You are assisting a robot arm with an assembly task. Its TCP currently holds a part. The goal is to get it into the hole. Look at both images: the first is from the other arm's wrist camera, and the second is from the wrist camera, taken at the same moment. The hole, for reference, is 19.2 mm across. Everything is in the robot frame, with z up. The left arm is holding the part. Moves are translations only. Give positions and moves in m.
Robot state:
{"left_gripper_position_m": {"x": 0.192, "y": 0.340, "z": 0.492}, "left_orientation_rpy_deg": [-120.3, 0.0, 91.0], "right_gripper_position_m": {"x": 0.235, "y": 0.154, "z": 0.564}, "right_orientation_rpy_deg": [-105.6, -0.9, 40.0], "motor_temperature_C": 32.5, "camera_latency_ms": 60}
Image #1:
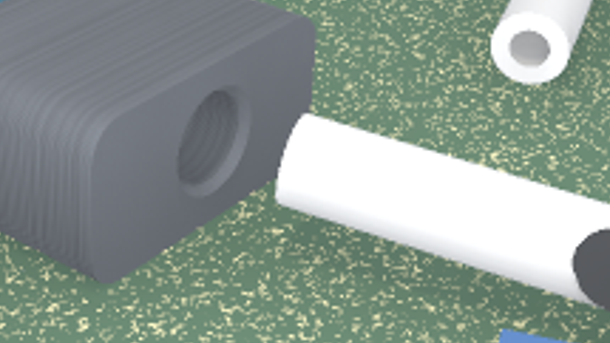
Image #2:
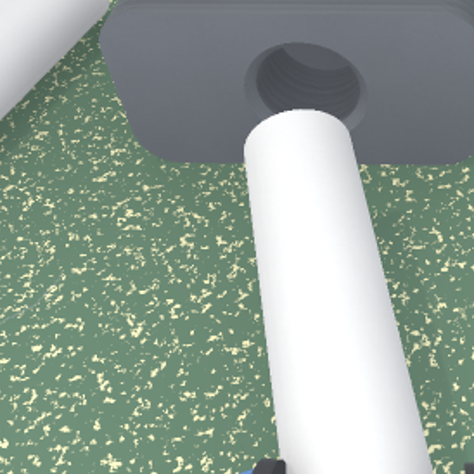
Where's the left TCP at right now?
{"x": 0.192, "y": 0.340, "z": 0.492}
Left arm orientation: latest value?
[-120.3, 0.0, 91.0]
